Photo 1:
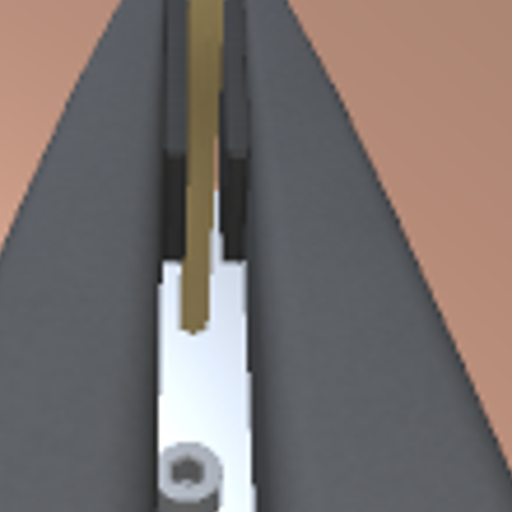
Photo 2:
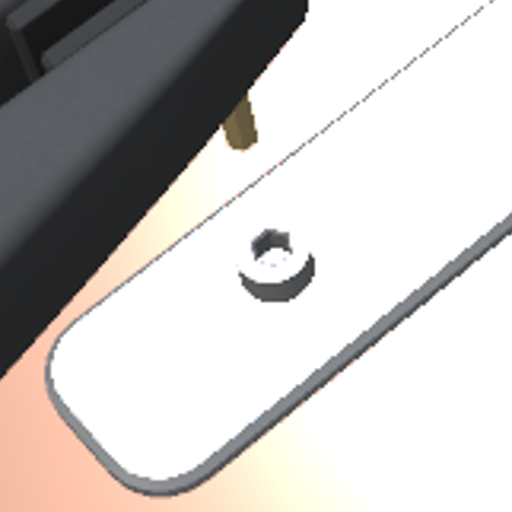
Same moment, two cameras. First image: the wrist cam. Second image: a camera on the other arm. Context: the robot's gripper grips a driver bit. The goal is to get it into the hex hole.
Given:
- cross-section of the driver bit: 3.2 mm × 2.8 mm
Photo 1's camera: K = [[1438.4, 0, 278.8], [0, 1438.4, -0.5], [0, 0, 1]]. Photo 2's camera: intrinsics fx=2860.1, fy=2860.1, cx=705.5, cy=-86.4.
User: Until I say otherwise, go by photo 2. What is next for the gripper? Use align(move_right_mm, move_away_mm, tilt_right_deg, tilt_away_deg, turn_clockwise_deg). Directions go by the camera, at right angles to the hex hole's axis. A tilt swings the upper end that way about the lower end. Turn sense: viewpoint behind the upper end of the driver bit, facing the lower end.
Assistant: align(0.1, 0.1, 0, 0, 0)
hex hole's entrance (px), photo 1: [187, 470]
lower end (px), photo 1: [193, 323]
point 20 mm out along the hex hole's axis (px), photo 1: [192, 342]
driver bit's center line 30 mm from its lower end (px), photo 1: [203, 81]
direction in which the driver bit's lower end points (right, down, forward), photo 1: [-0.06, 0.82, 0.57]
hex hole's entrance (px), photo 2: [271, 247]
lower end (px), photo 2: [242, 137]
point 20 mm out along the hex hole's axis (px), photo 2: [246, 151]
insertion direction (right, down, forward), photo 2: [-0.02, 0.53, 0.85]
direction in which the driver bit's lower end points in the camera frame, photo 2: [-0.02, 0.53, 0.85]
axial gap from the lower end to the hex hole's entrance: 22.8 mm
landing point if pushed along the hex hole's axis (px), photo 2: [270, 247]
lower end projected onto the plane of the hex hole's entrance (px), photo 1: [187, 471]
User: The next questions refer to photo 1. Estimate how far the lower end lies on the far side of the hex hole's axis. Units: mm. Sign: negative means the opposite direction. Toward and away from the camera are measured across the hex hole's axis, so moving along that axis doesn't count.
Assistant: -0.1
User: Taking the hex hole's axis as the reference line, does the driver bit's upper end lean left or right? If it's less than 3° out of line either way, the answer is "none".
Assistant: none
